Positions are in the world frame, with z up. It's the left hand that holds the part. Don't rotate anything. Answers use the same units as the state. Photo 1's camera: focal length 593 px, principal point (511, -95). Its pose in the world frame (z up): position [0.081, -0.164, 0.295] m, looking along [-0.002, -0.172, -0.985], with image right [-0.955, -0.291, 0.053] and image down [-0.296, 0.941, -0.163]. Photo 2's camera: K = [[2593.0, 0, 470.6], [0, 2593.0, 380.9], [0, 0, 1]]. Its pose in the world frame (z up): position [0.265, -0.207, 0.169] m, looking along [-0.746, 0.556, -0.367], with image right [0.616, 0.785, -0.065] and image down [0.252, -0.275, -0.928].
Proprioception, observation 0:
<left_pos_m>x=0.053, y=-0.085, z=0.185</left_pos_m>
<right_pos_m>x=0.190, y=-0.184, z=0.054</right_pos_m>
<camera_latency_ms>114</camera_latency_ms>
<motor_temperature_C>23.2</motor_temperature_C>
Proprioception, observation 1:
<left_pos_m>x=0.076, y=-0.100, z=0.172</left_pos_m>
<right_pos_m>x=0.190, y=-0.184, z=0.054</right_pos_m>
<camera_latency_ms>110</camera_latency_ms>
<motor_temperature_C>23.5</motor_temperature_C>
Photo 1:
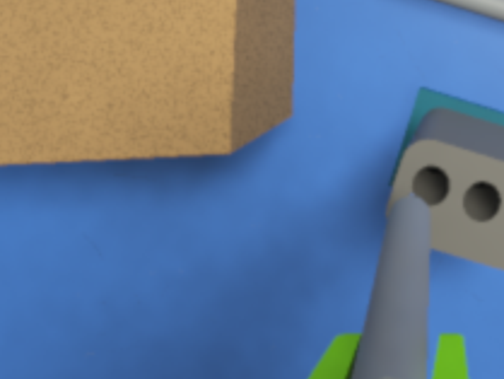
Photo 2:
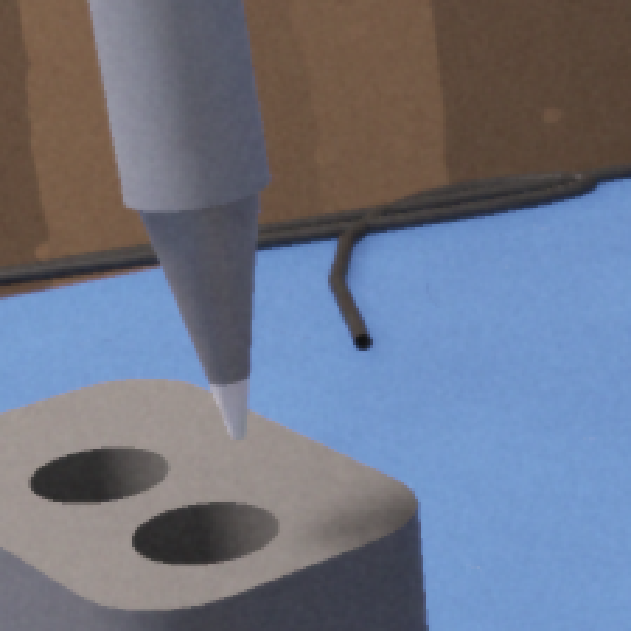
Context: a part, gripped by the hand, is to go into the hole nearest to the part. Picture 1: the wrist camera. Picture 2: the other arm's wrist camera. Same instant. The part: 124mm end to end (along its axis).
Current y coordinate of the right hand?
-0.184
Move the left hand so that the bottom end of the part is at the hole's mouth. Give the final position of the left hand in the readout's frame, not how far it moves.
x=0.071, y=-0.101, z=0.162
